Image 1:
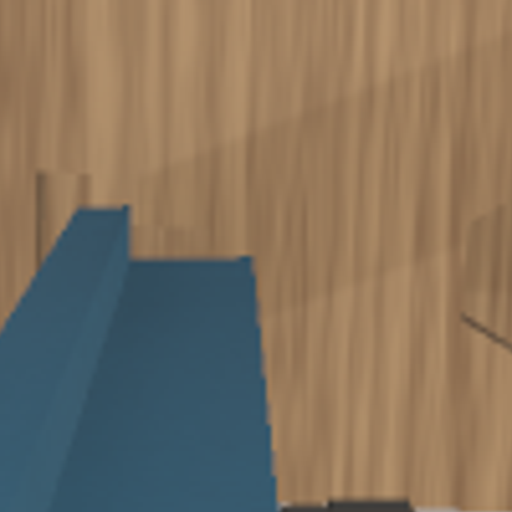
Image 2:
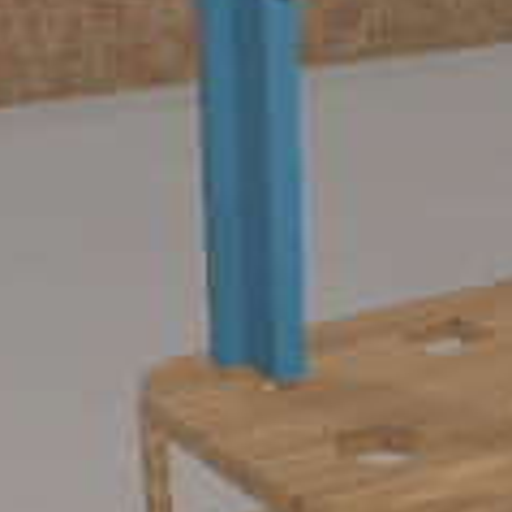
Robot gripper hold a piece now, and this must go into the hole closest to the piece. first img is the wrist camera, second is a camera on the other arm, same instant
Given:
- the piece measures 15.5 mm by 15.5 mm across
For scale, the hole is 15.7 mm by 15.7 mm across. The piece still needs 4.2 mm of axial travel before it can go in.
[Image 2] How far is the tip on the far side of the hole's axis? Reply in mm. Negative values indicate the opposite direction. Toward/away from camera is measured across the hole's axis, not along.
-5.0

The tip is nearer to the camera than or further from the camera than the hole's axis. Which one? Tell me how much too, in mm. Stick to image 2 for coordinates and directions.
5.0 mm nearer

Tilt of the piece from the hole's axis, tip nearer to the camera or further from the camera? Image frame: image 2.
Further

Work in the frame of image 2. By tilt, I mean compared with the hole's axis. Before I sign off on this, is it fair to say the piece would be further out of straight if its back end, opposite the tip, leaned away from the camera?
No

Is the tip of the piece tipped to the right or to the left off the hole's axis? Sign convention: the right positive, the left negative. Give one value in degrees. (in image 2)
-1

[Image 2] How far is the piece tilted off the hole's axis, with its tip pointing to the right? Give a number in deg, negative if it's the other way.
-1

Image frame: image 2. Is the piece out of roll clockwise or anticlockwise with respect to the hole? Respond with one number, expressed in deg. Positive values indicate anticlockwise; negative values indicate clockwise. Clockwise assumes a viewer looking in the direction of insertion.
2
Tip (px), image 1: (166, 291)
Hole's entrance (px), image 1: (120, 259)
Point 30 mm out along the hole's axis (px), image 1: (77, 327)
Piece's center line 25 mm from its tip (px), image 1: (154, 355)
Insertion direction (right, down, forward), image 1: [0.03, -0.13, 0.99]
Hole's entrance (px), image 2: (267, 377)
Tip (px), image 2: (268, 364)
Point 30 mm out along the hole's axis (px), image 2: (258, 220)
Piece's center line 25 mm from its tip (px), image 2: (264, 233)
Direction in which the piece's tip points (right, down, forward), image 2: [0.00, 0.95, 0.32]
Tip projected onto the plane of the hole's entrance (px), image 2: (269, 386)
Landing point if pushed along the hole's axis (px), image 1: (170, 283)

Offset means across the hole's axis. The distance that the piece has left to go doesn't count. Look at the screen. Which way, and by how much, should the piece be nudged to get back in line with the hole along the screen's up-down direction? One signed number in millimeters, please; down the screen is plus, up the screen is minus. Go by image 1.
-2.2 mm

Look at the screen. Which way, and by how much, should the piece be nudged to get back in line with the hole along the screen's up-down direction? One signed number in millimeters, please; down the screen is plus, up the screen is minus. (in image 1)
-2.2 mm
